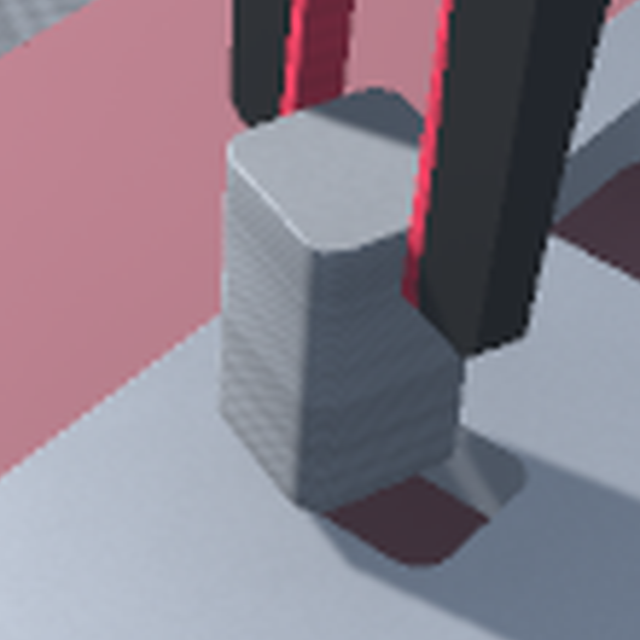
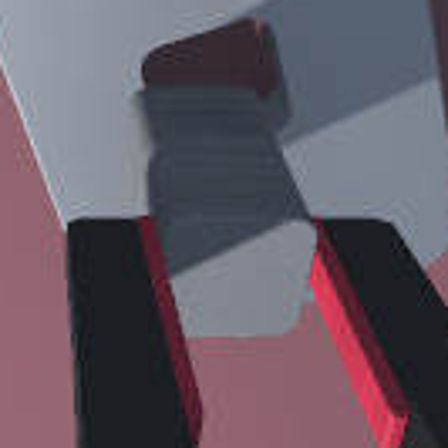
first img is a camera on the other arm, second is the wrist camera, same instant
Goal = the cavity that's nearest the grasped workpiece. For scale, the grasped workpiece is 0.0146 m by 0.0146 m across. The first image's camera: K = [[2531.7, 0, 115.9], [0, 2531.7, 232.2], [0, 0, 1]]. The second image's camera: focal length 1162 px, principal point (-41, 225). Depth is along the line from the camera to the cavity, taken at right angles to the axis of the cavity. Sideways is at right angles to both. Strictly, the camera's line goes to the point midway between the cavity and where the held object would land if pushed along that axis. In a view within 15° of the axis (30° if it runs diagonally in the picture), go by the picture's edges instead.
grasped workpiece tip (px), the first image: (335, 426)
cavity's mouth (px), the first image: (402, 474)
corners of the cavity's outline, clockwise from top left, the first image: (261, 477), (382, 377), (542, 471), (424, 580)
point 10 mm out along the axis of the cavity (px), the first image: (416, 379)
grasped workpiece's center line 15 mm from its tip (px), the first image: (347, 281)
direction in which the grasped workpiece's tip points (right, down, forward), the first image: [0.00, 0.75, 0.66]
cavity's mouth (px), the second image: (216, 91)
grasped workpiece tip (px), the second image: (188, 140)
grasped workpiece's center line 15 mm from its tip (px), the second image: (213, 215)
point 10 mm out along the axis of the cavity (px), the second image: (233, 132)
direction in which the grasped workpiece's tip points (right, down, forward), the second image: [-0.01, -0.58, 0.81]
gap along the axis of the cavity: 4 mm
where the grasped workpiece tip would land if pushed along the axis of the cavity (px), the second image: (182, 124)
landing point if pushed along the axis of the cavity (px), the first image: (331, 463)
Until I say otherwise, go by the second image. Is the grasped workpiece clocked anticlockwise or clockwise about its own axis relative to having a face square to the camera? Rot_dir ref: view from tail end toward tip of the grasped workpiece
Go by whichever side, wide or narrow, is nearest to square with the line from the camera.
clockwise
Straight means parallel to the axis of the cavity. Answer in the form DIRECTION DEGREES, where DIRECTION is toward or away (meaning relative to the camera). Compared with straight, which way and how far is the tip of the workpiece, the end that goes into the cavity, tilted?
toward 3
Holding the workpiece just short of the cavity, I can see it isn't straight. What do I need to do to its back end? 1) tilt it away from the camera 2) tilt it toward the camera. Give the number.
2
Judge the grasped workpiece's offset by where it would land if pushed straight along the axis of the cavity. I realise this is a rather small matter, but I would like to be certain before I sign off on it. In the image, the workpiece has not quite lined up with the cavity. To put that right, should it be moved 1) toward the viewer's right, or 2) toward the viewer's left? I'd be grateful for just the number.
1
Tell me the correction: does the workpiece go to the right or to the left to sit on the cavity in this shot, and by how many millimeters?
To the right, 5 millimeters
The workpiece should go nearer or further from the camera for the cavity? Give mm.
Nearer, 2 mm.
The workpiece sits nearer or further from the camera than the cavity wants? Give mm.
Further, 2 mm.
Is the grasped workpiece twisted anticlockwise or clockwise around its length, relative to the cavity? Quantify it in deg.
20° clockwise
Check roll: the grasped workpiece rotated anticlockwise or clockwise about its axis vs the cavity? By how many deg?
20° clockwise
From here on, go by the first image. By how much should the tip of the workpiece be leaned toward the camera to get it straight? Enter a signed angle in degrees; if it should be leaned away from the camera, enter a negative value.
2°
